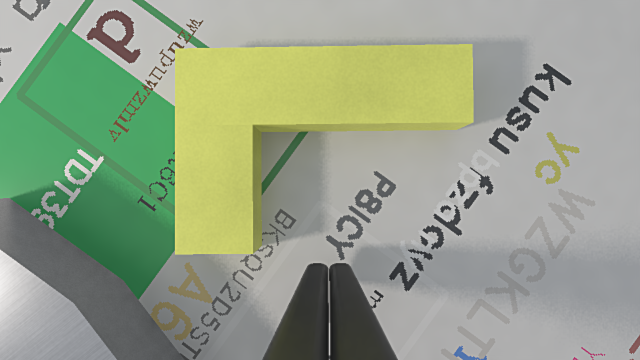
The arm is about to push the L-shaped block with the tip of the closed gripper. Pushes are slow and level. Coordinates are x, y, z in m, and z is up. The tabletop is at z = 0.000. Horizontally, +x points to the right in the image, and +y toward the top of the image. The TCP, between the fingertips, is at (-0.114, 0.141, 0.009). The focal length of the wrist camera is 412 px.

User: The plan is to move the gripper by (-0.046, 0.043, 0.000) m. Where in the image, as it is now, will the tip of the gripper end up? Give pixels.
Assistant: (168, 125)

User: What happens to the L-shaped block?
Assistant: It slides, and turns clockwise by about 50° (seen from above).
